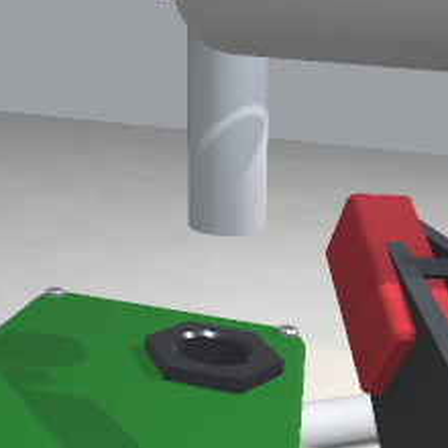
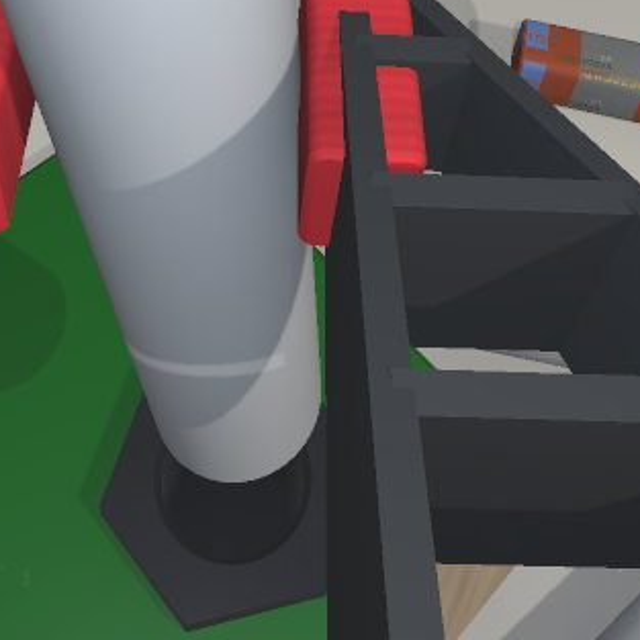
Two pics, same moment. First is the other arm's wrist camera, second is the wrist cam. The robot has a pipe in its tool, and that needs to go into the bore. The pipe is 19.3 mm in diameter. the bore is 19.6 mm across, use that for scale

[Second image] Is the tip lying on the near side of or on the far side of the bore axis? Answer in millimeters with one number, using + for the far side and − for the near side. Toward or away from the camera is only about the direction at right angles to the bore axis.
-1.3
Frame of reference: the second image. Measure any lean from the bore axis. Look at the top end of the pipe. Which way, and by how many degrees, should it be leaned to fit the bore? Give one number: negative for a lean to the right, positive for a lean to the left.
-6.3°
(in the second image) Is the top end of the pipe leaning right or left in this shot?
Left.
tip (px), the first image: [226, 224]
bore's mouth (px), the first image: [213, 347]
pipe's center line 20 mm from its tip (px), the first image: [227, 146]
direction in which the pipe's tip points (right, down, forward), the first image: [0.03, 0.98, 0.20]
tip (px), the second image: [236, 390]
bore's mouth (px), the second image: [233, 474]
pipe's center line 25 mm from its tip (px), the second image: [216, 291]
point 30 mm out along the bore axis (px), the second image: [239, 390]
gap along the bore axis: 33.3 mm
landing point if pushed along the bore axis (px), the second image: [229, 484]
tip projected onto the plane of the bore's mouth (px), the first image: [215, 349]
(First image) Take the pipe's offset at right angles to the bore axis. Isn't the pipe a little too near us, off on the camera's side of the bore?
Yes
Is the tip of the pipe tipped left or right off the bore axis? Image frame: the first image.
right
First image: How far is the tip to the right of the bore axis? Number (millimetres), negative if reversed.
0.5
